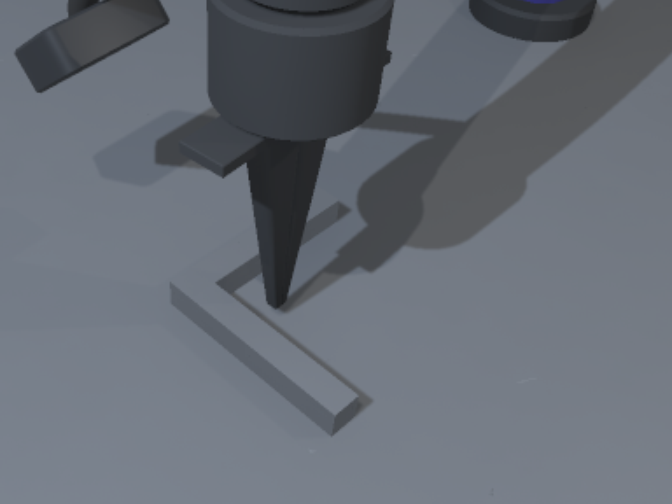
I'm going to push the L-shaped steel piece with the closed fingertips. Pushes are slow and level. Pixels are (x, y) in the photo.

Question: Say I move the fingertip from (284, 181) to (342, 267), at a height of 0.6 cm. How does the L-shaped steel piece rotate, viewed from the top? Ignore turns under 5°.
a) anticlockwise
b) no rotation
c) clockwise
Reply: c
